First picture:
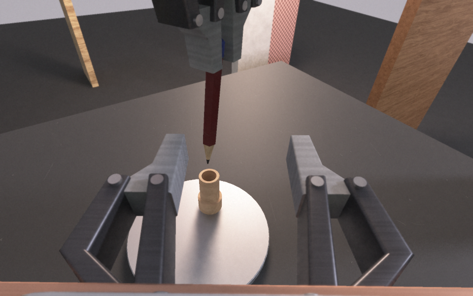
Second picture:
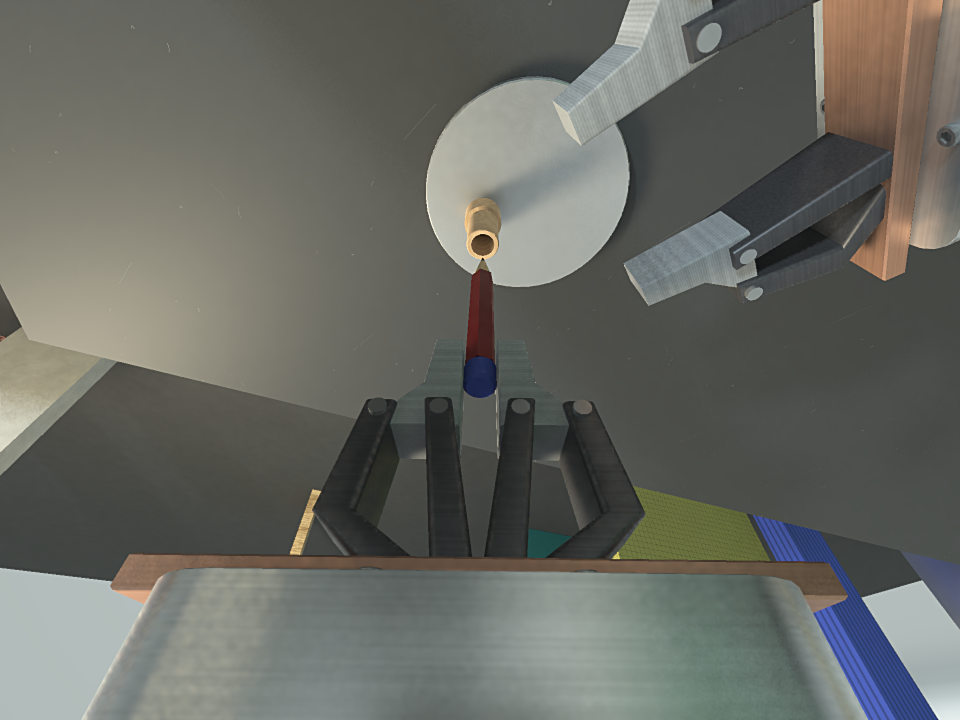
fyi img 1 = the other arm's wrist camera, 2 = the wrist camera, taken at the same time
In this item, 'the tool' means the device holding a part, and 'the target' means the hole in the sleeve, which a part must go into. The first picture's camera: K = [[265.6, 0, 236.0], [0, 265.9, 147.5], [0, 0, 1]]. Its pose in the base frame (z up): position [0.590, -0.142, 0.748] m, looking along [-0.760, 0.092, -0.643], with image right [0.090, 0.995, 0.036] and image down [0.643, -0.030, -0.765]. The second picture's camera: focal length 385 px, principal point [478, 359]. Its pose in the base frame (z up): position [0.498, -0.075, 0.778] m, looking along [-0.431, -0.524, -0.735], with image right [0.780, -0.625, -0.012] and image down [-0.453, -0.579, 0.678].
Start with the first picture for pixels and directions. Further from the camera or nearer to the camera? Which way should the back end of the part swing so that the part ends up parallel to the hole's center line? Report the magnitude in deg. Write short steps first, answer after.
If it were straight, the part would be seen about 47° from end-on
It's seen about 44° from end-on
Its back end leans 47 - 44 = 3° nearer to the camera, so its leading end points further from the camera
So: 3° further
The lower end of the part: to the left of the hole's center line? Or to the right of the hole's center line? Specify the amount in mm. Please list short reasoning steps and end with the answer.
Leading end at [207, 163], hole at [209, 175]
Gap along the axis ≈ 13.0 mm
Pushed straight in, it lands at [208, 175]
Its miss has a component of 0.7 px to the left
Scale that way ≈ 1.26 px/mm
Offset = 0.7 / 1.26 = 0.6 mm
So: 0.6 mm left
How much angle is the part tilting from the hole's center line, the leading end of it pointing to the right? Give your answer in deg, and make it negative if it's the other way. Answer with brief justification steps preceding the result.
Leading end at [207, 163]
50 mm back along its center line: [211, 109]
If it were straight, that would be at [205, 107]
The difference has a component of 5.9 px to the right
At about 1.56 px/mm, that's 5.9 / 1.56 = 3.8 mm
Its back end leans asin(3.8 / 50) = 4° that way, so its leading end points to the left
So: -4
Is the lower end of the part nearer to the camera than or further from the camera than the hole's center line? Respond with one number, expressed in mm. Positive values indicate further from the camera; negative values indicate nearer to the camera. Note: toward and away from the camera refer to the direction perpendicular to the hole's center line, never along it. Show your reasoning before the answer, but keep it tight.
The first picture: leading end at [207, 163], hole at [209, 175]
The second picture: leading end at [482, 258], hole at [482, 245]
Let g be the gap along the axis, d the offset away from the first picture's camera, and s the offset to the right in the first picture
s ≈ -0.6 mm
In the first picture it looks 9.3 mm out along the axis: 0.7 g + 0.72 d = 9.3
In the second picture it looks 0.1 mm across the axis (right is positive): -0.77 d - 0.64 s = 0.1
Solving: g = 12.9 mm, d = 0.4 mm
So: +0.4
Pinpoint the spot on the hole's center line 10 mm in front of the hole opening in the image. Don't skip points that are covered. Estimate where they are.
[208, 166]
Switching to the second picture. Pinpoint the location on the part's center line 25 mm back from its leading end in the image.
[482, 281]
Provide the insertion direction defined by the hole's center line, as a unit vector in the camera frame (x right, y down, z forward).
[0.01, -0.68, 0.74]
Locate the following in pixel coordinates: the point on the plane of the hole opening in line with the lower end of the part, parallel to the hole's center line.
[482, 246]
